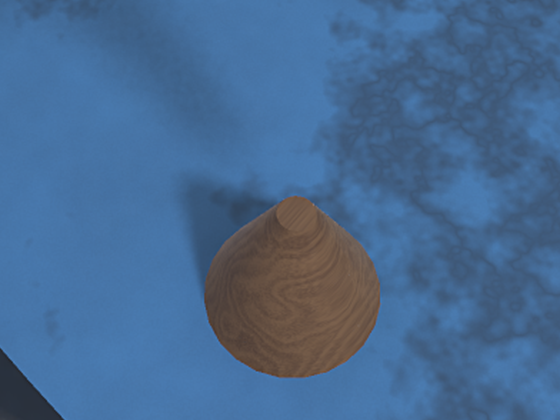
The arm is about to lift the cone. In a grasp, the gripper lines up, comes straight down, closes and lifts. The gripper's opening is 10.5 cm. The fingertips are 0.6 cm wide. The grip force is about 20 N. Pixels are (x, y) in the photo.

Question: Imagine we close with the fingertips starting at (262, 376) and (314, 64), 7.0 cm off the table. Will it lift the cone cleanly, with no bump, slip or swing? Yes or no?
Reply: No
